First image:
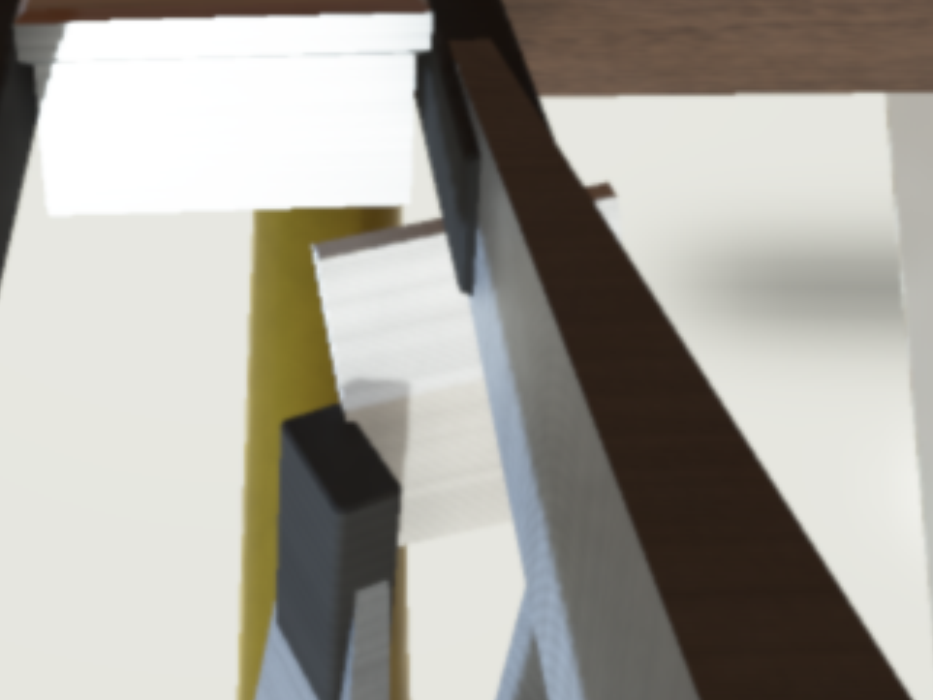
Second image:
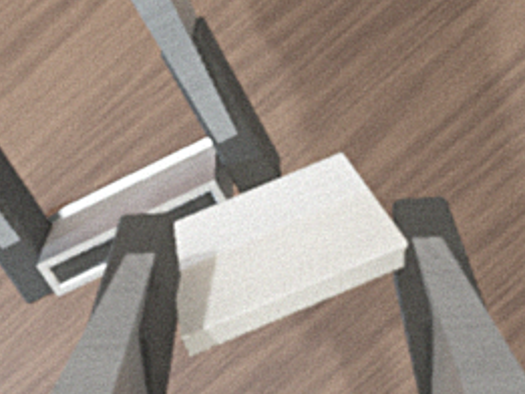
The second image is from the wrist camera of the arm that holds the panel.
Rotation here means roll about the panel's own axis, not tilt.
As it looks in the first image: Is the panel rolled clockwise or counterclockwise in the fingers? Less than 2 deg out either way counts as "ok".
Clockwise
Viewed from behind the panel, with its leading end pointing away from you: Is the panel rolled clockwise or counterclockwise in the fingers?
Counterclockwise
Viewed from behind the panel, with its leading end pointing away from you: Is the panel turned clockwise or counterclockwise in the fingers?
Counterclockwise
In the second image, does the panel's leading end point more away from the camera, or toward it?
Away
